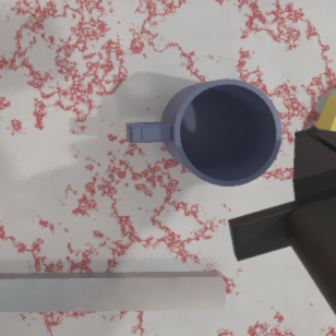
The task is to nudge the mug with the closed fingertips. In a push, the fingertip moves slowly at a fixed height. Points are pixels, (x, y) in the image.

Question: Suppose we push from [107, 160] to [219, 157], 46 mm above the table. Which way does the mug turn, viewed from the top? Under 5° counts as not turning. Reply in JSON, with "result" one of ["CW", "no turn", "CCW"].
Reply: {"result": "CCW"}
